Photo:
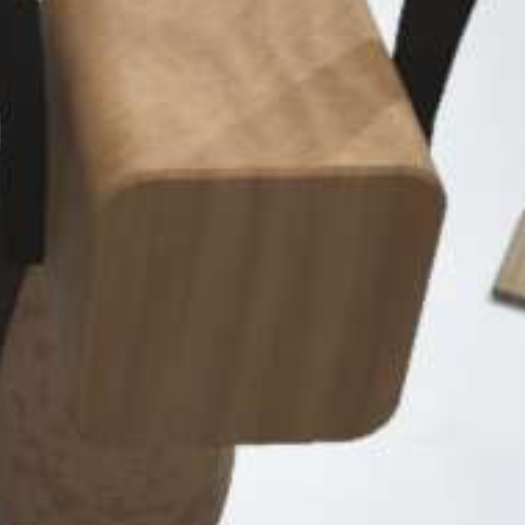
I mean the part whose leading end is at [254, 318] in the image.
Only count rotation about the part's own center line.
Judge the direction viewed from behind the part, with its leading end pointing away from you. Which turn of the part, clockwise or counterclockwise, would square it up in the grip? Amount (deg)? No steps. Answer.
3° clockwise

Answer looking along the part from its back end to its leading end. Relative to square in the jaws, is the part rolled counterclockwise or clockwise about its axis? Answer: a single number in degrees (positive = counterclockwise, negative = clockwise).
3

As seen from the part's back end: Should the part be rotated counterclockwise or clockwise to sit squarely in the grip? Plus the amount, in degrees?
3° clockwise

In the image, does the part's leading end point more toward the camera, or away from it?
Toward
